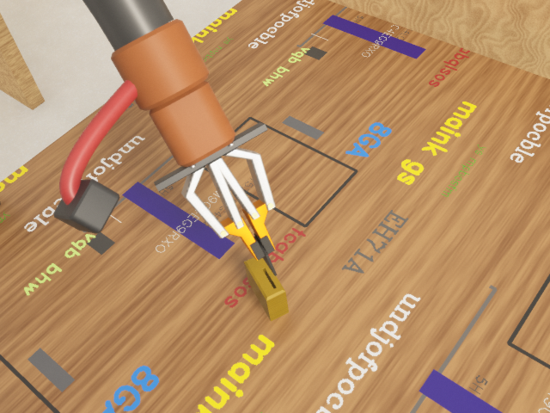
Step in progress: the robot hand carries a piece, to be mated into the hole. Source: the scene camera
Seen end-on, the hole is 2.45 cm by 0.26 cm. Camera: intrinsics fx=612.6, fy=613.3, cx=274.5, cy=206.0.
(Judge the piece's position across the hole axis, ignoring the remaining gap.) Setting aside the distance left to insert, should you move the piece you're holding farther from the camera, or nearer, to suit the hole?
Farther

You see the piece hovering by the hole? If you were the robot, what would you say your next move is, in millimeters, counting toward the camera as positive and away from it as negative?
-8 mm

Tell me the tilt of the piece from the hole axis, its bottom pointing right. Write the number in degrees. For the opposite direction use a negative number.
8

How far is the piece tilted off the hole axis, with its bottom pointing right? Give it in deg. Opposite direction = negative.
8

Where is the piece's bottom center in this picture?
[269, 266]

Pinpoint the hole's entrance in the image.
[269, 278]

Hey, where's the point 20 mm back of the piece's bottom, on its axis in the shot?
[264, 253]

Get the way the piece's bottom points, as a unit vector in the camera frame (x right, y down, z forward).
[0.23, 0.61, 0.76]

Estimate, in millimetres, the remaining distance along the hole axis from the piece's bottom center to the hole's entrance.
31 mm

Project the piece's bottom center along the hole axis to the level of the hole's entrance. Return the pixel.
[273, 285]
